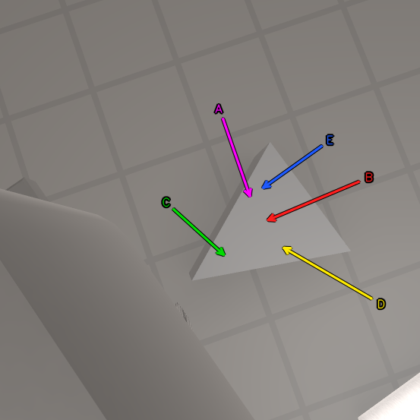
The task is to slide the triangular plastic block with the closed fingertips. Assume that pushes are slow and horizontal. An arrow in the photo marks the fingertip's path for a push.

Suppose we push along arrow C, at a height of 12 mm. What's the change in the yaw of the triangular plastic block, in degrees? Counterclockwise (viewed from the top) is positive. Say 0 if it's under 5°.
23
